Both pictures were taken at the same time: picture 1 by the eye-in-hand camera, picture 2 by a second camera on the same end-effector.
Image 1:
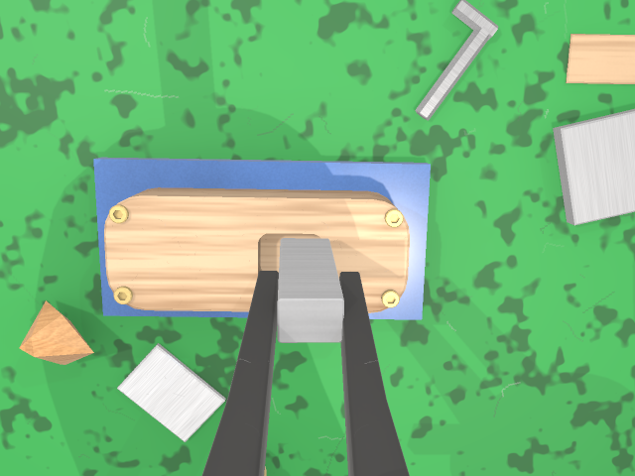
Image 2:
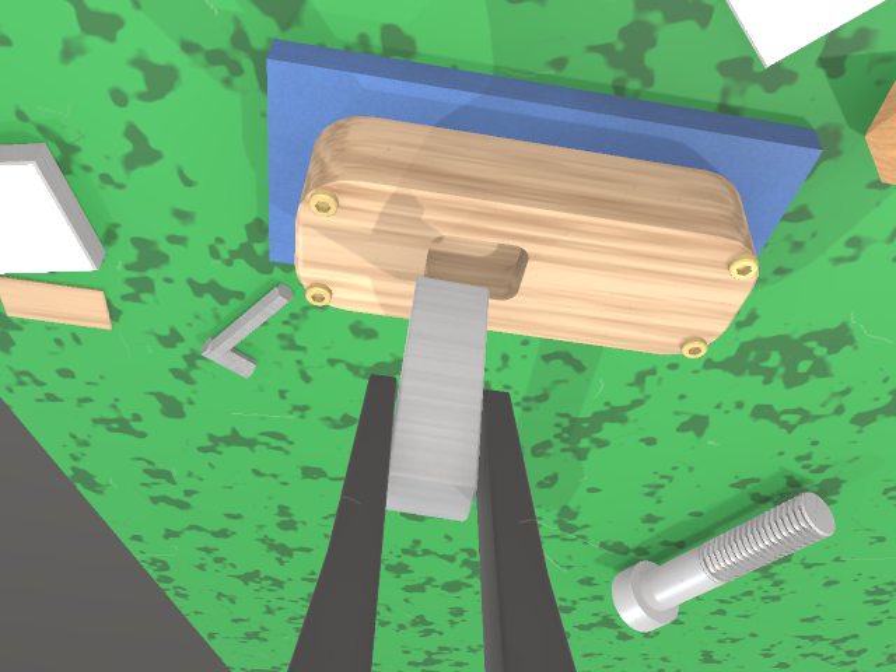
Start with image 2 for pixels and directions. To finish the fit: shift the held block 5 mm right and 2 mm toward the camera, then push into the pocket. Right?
Not yet. Tilt the held block's back end 4.6° away from the camera, pivoting on its tip. Then make that move, and guide it straight in.
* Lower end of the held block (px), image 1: [304, 255]
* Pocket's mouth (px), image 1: [290, 259]
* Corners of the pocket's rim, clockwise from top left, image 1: [257, 233], [323, 234], [322, 284], [257, 284]
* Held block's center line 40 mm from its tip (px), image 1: [309, 307]
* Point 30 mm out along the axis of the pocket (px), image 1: [286, 286]
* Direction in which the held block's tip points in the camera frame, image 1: [-0.05, -0.28, 0.96]
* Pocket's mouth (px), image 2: [474, 269]
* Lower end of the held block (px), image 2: [449, 300]
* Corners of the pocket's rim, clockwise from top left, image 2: [431, 233], [532, 248], [514, 302], [420, 289]
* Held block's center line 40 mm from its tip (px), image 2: [431, 459]
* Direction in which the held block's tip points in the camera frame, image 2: [0.08, -0.70, 0.71]
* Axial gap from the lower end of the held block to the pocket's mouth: 7 mm
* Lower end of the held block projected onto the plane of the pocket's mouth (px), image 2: [451, 276]
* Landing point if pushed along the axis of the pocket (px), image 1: [305, 249]

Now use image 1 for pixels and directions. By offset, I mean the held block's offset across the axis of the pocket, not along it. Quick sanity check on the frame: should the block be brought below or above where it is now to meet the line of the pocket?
Below

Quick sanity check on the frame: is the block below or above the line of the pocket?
Above
